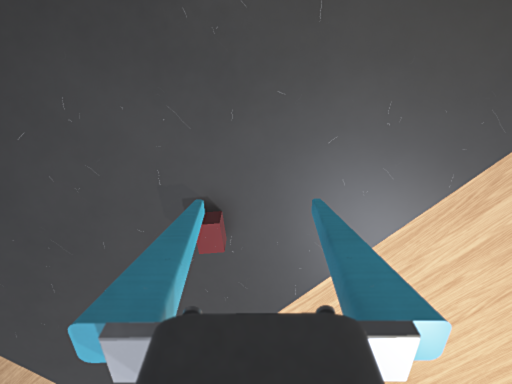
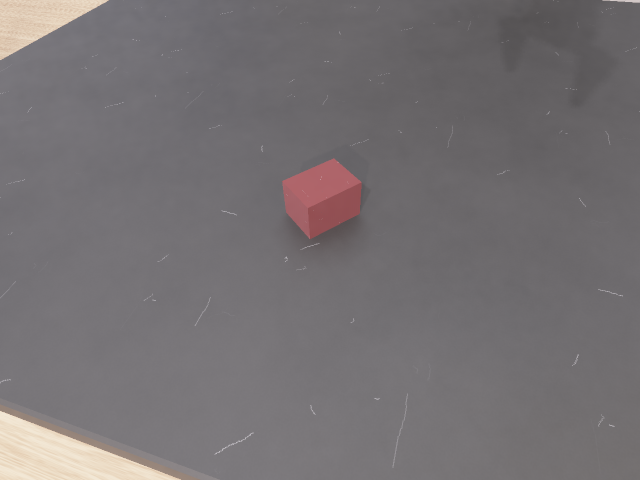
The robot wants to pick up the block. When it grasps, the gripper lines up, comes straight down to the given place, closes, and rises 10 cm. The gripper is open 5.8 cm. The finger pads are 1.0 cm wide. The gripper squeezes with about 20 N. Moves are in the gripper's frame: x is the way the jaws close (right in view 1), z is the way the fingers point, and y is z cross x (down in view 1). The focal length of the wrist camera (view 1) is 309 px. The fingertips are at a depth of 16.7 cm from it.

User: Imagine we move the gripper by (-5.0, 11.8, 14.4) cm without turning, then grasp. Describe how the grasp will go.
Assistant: It's held firmly, and lifts cleanly.
